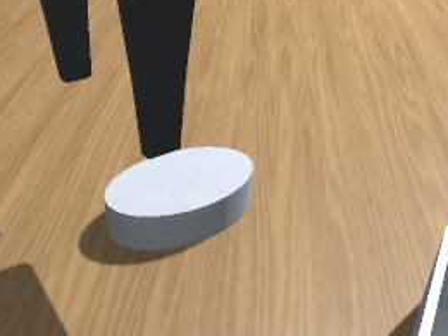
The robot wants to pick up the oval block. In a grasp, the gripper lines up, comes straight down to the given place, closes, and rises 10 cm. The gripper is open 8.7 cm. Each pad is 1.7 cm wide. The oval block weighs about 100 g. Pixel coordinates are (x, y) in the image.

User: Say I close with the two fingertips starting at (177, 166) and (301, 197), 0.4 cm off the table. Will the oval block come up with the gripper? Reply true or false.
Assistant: false
